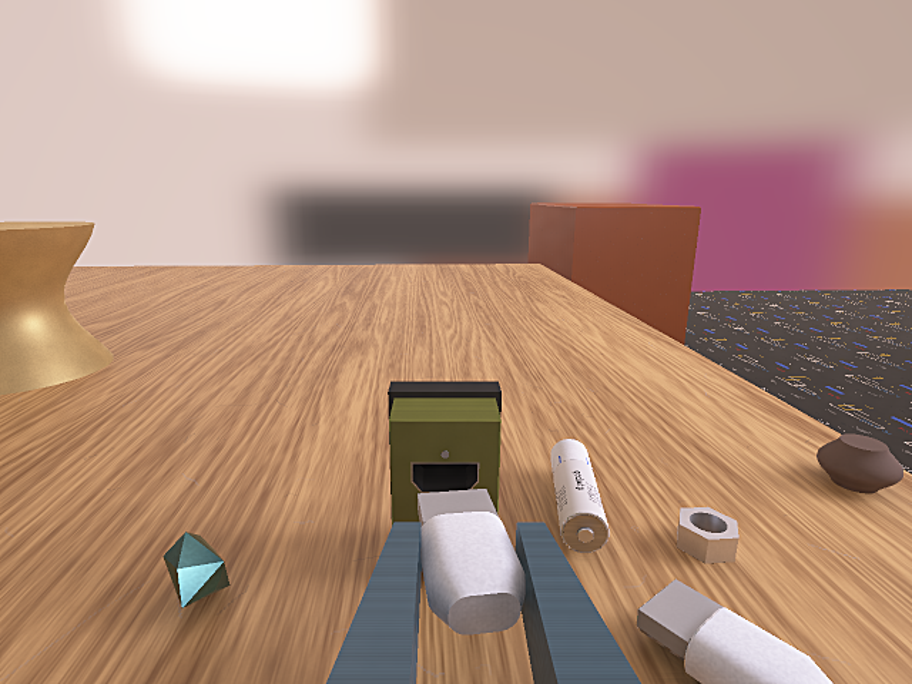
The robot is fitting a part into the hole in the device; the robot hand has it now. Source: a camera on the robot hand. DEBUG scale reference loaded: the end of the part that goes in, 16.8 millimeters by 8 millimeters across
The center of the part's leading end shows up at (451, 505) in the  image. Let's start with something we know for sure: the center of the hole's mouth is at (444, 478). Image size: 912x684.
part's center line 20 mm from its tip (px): (467, 556)
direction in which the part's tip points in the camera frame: [-0.14, -0.23, 0.96]
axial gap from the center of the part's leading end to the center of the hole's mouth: 11 mm
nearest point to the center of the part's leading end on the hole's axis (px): (445, 502)
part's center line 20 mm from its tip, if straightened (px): (453, 559)
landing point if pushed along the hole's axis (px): (451, 480)
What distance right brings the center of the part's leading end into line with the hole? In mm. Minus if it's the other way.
-2
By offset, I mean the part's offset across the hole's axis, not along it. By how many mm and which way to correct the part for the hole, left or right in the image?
2 mm left
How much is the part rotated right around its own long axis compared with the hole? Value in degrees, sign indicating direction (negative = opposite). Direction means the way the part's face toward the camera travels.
0
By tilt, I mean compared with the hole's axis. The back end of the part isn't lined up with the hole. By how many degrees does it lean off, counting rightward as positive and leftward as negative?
+8°
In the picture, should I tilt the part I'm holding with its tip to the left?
No
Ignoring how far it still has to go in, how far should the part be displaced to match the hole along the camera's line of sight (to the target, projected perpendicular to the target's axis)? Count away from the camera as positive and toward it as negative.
-1 mm
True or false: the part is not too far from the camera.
False
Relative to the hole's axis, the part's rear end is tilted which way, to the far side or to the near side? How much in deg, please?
2 deg to the near side
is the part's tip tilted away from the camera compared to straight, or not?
yes
